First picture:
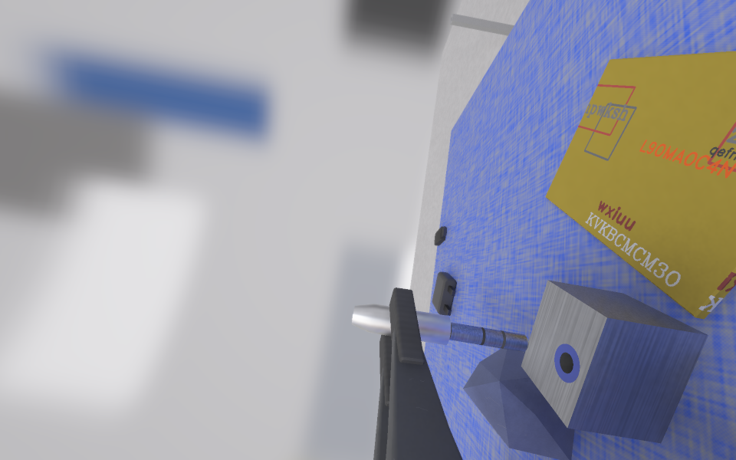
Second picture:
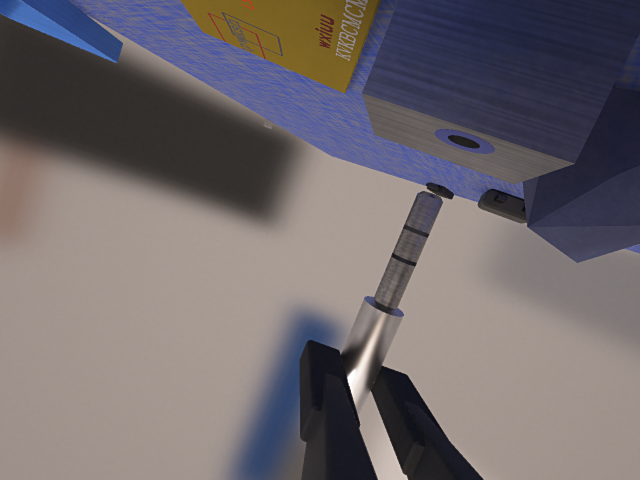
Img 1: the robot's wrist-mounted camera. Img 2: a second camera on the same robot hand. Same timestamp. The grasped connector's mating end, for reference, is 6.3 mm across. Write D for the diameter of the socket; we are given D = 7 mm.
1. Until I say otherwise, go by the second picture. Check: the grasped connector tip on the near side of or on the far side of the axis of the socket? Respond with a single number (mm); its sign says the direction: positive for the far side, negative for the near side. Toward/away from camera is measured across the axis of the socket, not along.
6.5
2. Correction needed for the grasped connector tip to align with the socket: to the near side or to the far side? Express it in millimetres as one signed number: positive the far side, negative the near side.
-6.5
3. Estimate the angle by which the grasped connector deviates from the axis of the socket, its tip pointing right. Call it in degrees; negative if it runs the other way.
-1
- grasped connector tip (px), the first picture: [525, 343]
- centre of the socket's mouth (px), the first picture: [566, 362]
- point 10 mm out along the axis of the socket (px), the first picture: [539, 358]
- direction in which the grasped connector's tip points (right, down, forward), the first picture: [0.99, 0.16, 0.00]
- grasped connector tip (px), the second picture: [431, 194]
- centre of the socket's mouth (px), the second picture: [463, 141]
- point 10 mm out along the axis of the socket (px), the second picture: [444, 185]
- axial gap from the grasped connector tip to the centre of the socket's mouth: 12.0 mm
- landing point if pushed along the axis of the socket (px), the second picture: [453, 146]
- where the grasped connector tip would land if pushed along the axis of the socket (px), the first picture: [556, 348]
